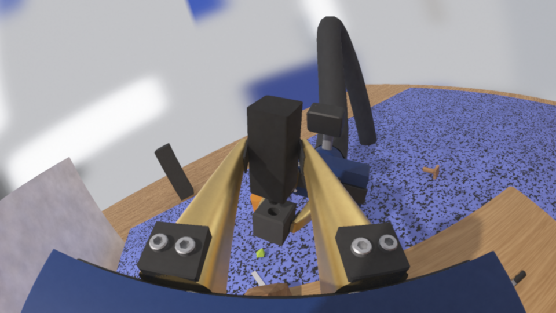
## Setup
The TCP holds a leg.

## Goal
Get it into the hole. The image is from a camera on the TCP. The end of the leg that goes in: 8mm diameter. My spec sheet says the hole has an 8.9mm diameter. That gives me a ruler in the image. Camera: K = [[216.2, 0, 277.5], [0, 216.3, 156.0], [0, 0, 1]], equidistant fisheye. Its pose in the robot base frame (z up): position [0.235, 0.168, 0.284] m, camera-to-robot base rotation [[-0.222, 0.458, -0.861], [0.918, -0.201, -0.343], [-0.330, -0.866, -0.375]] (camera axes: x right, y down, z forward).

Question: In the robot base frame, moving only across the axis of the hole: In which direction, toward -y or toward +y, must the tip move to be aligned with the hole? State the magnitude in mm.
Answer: 0.6 mm +y
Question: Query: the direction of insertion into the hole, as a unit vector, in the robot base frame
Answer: [0.00, -0.37, -0.93]
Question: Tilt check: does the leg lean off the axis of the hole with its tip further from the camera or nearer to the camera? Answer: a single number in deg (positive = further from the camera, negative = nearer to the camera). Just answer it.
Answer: 6.7
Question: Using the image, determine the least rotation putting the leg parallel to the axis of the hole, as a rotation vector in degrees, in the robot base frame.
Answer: [1, -6, 2]
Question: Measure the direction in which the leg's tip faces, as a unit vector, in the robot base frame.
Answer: [-0.12, -0.38, -0.92]
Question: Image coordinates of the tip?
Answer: (273, 201)
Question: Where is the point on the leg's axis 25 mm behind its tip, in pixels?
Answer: (274, 174)
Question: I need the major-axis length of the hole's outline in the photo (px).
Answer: 12
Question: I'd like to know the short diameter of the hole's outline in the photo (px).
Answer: 8
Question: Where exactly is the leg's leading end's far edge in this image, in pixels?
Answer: (274, 197)
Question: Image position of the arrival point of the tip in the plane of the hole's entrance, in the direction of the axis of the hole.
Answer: (273, 208)
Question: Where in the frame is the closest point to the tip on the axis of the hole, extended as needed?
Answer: (274, 203)
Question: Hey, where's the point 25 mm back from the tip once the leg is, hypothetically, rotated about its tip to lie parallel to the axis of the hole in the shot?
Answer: (274, 171)
